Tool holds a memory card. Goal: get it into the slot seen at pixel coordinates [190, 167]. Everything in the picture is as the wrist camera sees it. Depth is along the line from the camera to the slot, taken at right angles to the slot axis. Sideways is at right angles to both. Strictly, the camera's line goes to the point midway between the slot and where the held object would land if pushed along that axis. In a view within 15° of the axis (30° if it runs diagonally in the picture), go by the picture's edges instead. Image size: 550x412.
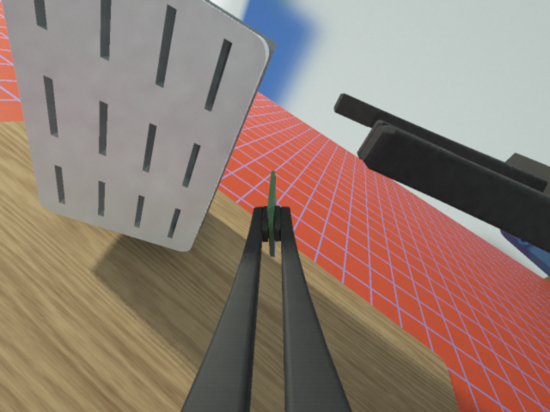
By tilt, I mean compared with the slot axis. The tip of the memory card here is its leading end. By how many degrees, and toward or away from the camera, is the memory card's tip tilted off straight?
3.7 degrees, away from the camera.
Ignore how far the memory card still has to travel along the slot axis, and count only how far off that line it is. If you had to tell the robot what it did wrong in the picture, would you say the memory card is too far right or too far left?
I'd say it's too far right.
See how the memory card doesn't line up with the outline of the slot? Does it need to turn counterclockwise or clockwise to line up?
clockwise
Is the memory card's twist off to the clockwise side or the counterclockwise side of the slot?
counterclockwise
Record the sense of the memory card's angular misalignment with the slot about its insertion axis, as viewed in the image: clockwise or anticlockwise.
anticlockwise
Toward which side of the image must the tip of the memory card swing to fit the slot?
Left
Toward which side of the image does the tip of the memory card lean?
Right
